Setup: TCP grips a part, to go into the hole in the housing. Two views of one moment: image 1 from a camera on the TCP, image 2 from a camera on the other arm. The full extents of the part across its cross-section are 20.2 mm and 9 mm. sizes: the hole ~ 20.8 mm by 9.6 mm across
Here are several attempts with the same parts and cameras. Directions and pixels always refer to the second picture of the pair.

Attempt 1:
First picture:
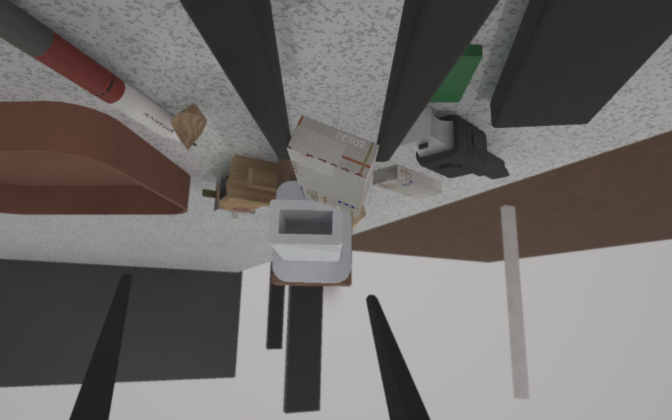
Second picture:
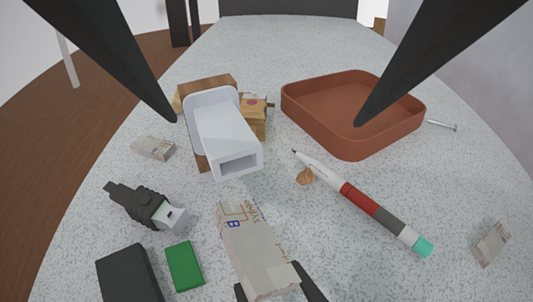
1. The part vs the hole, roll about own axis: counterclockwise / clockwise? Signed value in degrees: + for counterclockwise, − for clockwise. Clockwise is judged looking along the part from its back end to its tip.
-21

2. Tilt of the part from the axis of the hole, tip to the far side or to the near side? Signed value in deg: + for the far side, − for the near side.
1

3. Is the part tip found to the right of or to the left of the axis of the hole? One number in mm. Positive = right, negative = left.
-11.6

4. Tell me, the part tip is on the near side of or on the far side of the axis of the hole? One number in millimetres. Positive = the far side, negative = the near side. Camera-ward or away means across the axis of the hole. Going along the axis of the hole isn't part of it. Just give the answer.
3.1

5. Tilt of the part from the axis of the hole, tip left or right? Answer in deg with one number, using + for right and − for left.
-1
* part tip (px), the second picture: (233, 206)
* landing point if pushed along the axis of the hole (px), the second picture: (221, 177)
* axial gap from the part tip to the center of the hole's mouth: 21.4 mm

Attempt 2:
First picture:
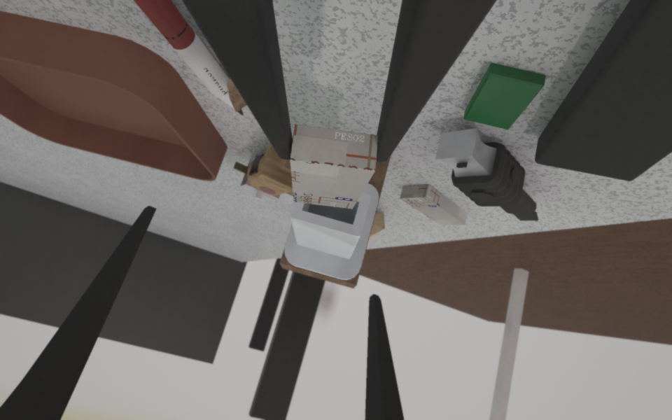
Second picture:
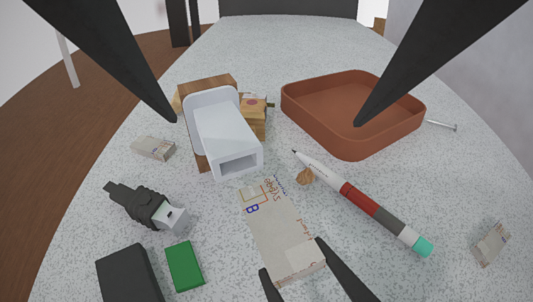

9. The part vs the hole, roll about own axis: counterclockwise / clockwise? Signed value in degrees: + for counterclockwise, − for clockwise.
10

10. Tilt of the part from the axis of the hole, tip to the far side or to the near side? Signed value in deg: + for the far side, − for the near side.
5

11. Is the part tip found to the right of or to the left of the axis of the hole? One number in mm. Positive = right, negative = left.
2.7

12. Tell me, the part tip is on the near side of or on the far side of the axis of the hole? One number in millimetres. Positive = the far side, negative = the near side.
-1.3

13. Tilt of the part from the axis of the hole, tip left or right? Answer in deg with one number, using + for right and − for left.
2
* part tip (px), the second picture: (257, 188)
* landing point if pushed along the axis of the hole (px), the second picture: (242, 160)
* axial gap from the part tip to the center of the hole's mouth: 21.0 mm

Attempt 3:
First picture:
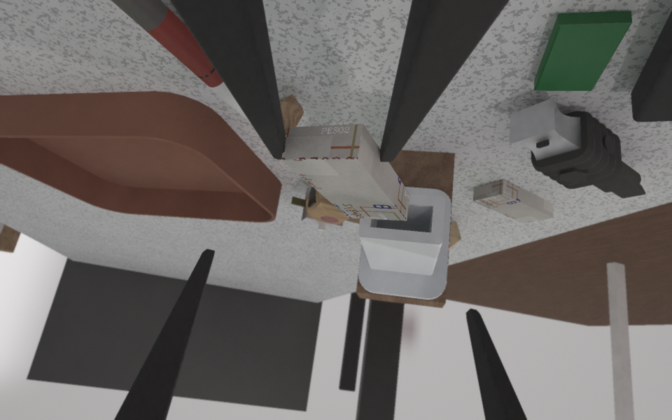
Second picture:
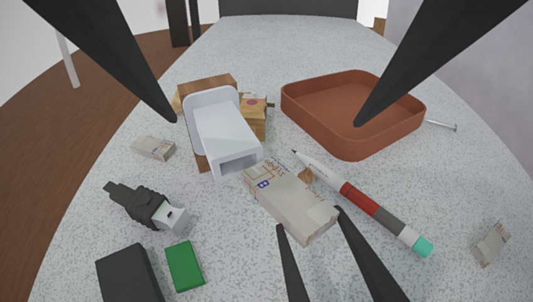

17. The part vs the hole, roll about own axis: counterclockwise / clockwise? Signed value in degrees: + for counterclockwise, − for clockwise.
-2

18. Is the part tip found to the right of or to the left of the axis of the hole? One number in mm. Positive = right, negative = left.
7.1

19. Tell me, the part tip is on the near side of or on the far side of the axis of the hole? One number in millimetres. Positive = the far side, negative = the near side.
2.5

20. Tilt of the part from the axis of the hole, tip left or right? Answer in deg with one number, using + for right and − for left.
-13
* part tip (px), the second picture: (256, 170)
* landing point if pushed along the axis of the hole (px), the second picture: (251, 161)
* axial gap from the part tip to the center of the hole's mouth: 7.3 mm
